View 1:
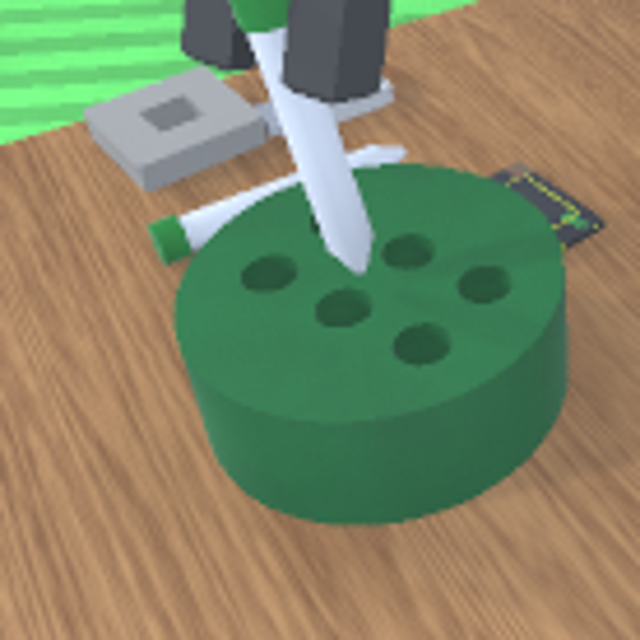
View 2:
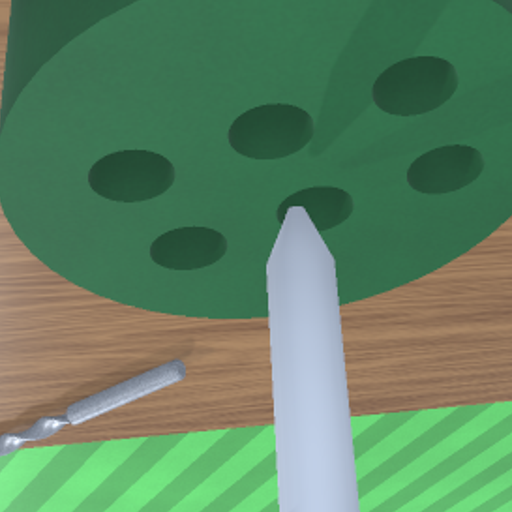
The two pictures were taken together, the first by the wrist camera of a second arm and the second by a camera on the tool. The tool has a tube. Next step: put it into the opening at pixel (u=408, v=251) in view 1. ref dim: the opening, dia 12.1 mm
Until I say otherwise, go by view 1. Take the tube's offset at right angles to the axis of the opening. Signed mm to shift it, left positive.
-10.6 mm
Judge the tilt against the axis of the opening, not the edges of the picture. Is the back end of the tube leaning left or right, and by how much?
Left, 6.9°
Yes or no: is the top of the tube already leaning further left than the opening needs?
yes
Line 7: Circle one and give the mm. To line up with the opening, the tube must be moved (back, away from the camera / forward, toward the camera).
Back, away from the camera, 8.3 mm
